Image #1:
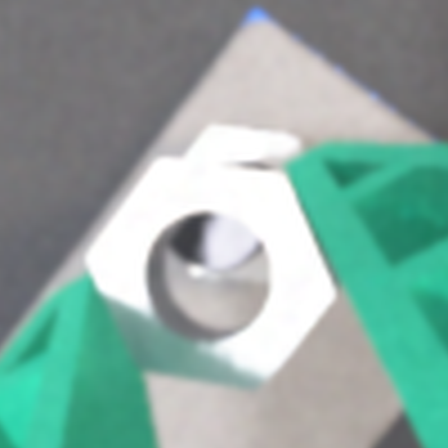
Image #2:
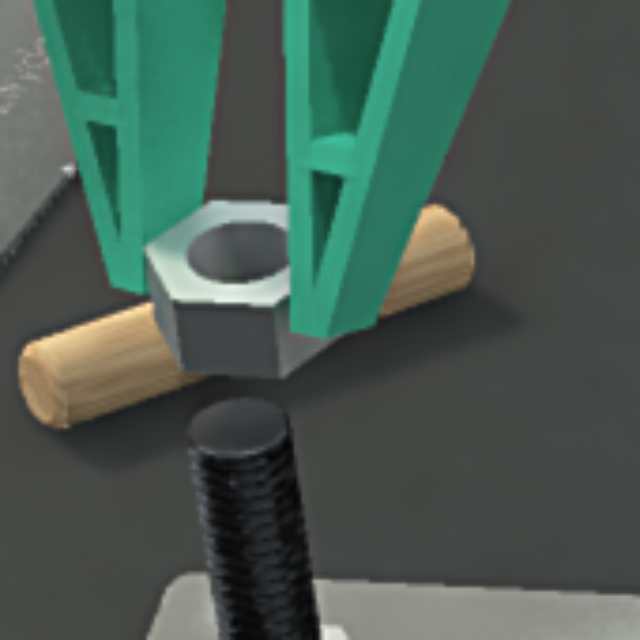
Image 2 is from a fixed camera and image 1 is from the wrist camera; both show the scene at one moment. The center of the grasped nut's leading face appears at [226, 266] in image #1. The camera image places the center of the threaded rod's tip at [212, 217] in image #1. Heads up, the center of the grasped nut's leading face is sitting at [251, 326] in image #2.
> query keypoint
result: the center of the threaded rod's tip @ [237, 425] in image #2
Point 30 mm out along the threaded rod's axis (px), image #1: [168, 233]
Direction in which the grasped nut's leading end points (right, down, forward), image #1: [0.27, -0.01, 0.96]
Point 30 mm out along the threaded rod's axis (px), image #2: [202, 198]
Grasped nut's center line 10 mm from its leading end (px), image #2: [241, 253]
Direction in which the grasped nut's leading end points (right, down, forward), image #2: [0.20, 0.84, 0.50]
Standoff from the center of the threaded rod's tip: 10.2 mm
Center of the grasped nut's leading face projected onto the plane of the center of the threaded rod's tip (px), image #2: [262, 402]
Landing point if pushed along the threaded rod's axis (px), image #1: [237, 258]
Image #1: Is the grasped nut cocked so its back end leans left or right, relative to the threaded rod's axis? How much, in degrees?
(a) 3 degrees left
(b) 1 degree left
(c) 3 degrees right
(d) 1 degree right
a
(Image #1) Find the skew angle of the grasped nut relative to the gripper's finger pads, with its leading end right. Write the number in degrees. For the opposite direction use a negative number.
6
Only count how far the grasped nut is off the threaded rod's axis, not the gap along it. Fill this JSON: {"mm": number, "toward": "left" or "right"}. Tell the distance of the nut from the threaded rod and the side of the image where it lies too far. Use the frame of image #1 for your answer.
{"mm": 2.6, "toward": "right"}
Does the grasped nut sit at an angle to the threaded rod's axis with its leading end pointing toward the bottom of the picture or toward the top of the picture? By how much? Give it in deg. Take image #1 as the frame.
0 degrees
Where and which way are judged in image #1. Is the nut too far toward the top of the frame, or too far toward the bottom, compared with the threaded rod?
Too far toward the bottom
